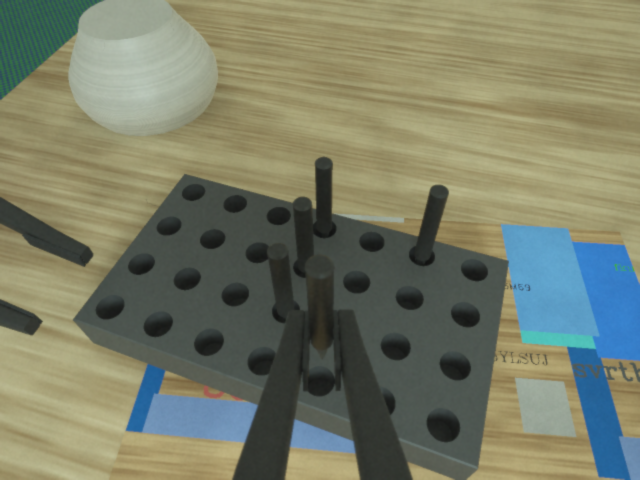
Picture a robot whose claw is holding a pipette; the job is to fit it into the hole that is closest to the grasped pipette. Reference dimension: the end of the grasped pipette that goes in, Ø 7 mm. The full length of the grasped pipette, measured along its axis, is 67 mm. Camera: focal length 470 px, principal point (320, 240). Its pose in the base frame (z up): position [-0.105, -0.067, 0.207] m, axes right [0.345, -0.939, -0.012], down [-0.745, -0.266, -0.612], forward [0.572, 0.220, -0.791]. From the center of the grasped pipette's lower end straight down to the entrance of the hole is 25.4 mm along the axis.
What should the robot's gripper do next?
It's lined up and straight, so push it straight in.
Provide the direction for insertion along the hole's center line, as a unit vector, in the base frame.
[0.00, 0.00, -1.00]
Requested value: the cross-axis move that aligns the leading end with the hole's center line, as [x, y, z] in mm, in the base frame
[-0.6, 1.4, 0.0]
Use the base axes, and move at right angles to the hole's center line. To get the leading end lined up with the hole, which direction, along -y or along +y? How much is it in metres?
+y, 0.0014 m
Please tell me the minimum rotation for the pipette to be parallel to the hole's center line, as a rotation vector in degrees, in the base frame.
[0, 0, 0]
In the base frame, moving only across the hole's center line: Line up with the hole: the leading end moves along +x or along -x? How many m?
-x, 0.0006 m
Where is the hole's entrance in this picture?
(319, 381)
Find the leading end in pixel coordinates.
(322, 357)
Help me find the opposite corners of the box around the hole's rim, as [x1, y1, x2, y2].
[303, 366, 334, 396]
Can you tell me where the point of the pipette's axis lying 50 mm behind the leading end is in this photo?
(320, 294)
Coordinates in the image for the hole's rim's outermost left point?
(303, 381)
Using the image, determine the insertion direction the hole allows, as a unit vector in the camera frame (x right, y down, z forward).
[0.01, 0.61, 0.79]
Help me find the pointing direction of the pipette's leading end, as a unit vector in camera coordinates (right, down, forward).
[0.02, 0.61, 0.79]
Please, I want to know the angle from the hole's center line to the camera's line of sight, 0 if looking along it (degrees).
21.1 degrees
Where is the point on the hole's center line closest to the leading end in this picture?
(318, 358)
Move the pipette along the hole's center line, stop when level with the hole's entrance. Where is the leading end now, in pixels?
(322, 380)
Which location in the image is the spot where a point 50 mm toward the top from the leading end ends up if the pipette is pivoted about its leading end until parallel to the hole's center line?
(321, 294)
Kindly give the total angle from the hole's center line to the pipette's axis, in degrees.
0.2 degrees
